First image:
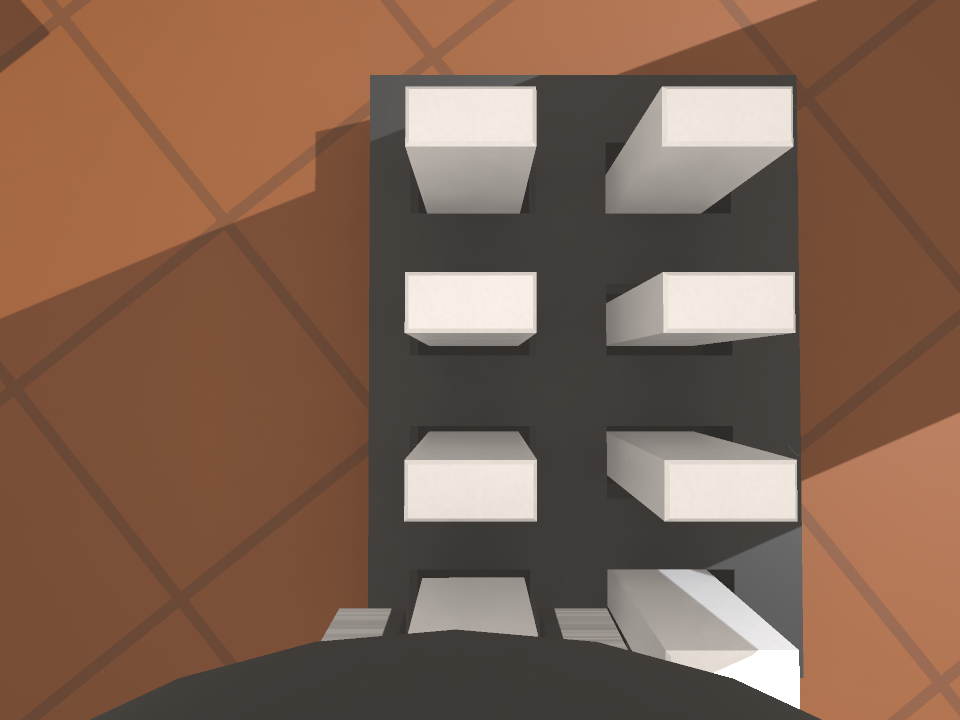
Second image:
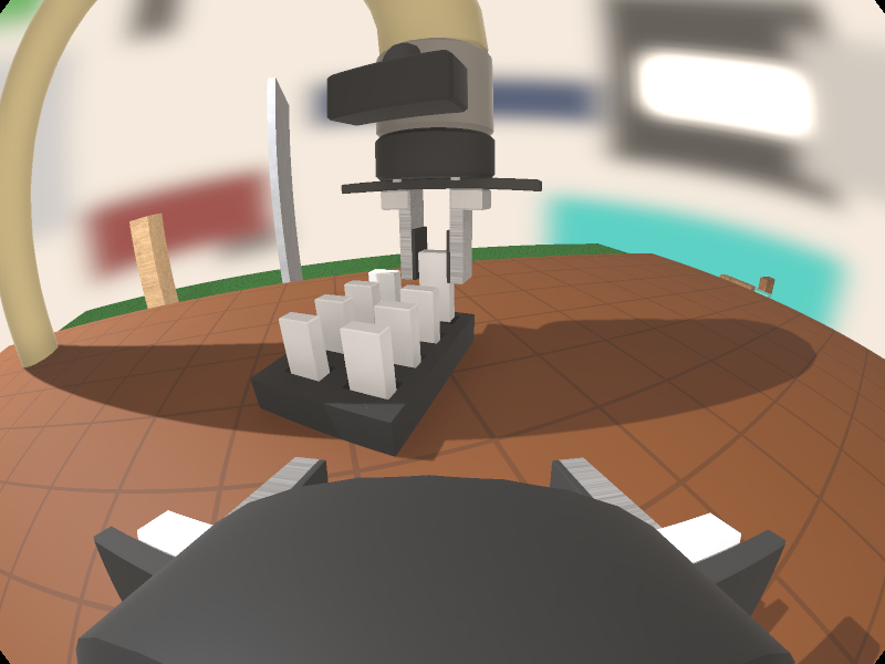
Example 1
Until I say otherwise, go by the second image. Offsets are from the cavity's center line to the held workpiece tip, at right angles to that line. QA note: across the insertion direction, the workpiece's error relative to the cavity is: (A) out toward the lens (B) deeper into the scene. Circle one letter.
A
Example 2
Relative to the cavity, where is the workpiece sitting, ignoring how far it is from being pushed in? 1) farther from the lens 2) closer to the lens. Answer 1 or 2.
2
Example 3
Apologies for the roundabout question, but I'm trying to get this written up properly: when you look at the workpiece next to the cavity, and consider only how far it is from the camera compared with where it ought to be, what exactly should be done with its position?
Move it farther from the camera
